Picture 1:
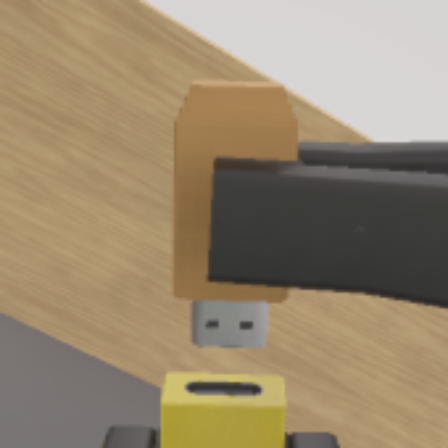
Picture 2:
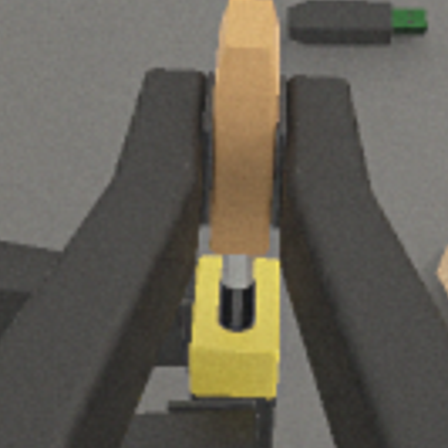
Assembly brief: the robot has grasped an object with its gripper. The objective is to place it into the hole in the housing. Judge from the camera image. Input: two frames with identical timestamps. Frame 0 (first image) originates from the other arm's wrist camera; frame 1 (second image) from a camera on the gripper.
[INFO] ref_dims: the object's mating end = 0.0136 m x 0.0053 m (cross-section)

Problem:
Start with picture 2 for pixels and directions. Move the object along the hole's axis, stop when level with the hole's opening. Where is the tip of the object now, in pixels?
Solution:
[236, 303]
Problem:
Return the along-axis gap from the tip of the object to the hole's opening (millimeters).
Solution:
9.2 mm
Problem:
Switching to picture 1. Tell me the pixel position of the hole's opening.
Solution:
[223, 388]
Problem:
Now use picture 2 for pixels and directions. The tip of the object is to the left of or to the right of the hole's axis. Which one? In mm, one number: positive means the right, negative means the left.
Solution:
-0.2
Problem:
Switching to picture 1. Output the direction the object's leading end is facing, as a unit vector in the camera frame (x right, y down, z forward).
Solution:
[-0.03, 0.91, 0.42]
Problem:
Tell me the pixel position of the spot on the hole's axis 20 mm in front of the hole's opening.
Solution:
[227, 285]
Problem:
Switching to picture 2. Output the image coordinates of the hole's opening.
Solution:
[237, 300]
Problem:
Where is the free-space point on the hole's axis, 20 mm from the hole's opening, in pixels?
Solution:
[241, 206]
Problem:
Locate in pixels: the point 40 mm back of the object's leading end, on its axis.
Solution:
[248, 50]
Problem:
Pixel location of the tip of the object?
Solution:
[238, 260]
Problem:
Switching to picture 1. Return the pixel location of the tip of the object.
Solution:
[228, 342]
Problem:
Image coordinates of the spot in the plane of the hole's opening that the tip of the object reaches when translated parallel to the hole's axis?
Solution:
[226, 389]
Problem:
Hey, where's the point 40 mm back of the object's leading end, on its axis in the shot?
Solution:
[236, 114]
